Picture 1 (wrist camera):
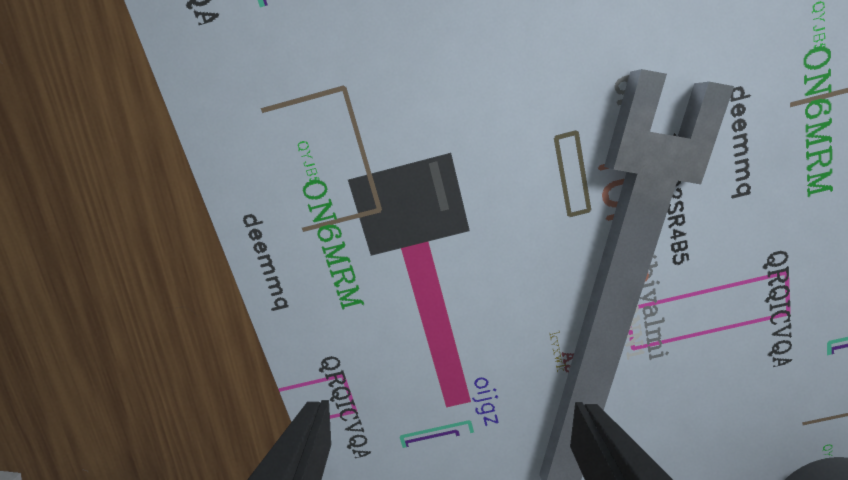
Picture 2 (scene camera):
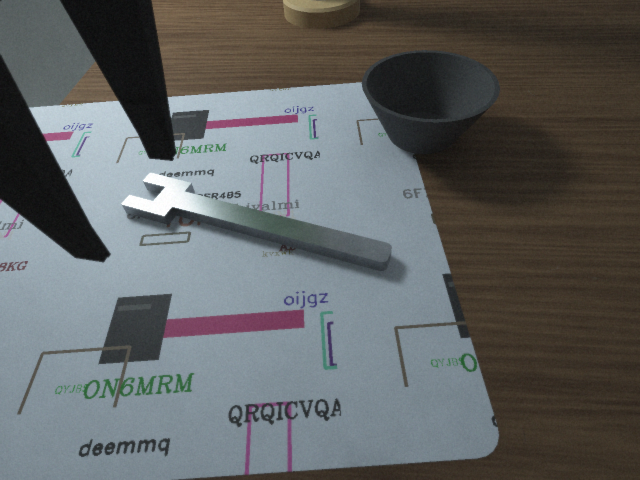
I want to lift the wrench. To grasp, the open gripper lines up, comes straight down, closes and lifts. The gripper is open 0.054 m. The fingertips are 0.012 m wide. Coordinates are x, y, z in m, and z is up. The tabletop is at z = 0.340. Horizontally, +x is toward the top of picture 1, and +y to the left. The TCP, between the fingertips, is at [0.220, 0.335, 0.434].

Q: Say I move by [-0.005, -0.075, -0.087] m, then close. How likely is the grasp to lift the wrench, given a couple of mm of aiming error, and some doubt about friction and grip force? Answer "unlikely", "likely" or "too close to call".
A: too close to call

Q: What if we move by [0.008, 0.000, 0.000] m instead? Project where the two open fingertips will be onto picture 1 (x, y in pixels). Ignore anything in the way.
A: [328, 392] and [574, 394]

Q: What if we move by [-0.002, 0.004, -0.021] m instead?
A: [331, 379] and [531, 380]

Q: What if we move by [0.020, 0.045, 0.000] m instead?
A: [113, 342] and [369, 344]

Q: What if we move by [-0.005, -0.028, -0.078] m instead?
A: [442, 301] and [579, 303]

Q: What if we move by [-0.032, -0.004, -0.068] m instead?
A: [379, 377] and [518, 378]

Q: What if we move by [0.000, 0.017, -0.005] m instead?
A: [261, 407] and [491, 409]

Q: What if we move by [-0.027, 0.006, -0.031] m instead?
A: [335, 429] and [511, 430]
